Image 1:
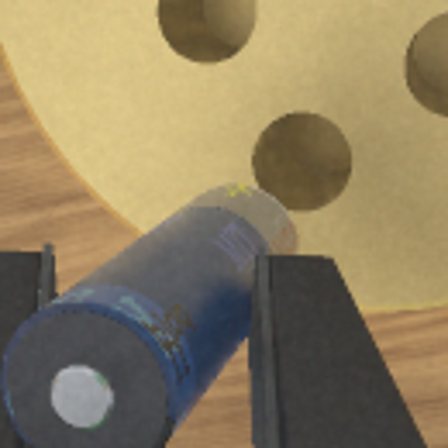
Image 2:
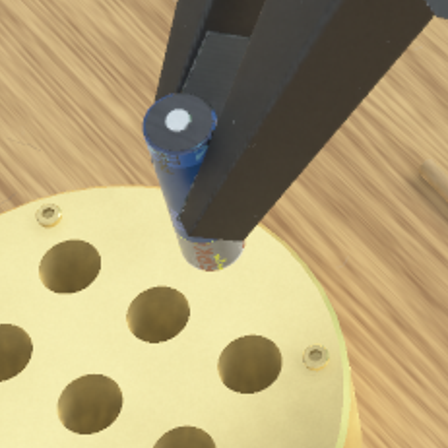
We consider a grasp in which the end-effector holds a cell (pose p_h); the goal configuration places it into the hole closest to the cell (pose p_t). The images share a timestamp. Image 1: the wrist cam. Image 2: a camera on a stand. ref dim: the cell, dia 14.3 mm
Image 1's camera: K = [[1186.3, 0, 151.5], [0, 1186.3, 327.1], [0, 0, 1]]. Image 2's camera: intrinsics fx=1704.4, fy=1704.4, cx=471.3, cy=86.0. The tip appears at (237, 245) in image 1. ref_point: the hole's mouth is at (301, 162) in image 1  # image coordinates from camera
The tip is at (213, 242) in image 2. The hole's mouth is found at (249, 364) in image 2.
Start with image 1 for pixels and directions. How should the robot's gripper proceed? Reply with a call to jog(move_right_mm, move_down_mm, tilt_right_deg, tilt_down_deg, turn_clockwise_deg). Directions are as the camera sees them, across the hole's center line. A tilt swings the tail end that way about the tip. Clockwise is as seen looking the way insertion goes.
jog(-0.3, 0.1, 3, 0, 0)
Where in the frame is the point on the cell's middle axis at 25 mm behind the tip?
(176, 304)
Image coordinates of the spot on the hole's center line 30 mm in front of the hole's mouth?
(273, 198)
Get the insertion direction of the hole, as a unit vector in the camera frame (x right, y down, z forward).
[0.25, -0.29, 0.92]
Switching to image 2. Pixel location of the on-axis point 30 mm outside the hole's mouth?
(232, 306)
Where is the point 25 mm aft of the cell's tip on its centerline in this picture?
(197, 186)
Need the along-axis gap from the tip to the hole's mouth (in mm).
58.9
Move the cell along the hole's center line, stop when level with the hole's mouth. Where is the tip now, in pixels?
(249, 363)
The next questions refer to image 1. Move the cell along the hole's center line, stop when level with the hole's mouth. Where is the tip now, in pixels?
(303, 161)
